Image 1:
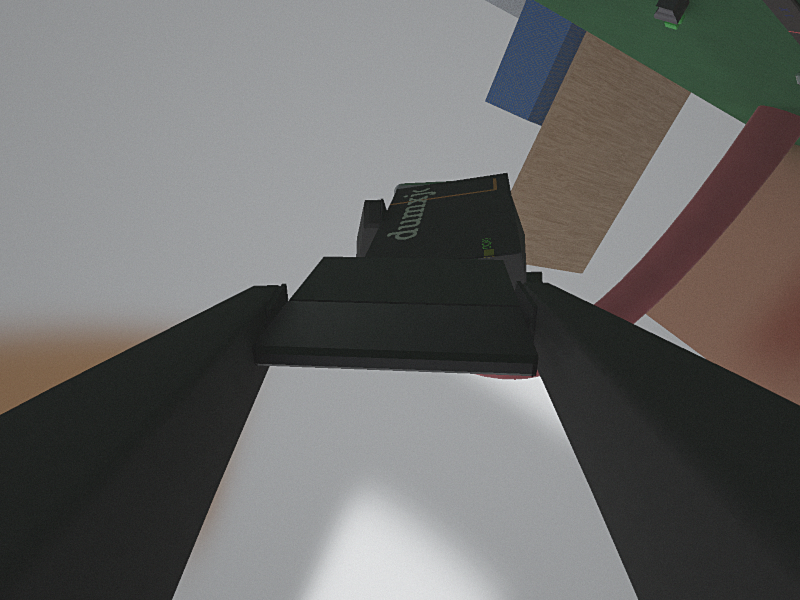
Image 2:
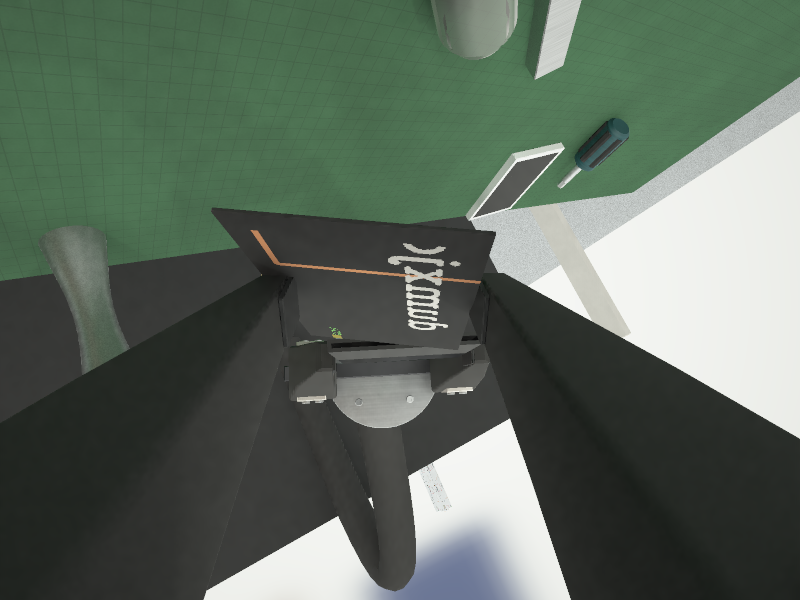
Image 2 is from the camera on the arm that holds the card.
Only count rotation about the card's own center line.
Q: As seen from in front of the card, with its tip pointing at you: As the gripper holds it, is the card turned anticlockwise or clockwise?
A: anticlockwise
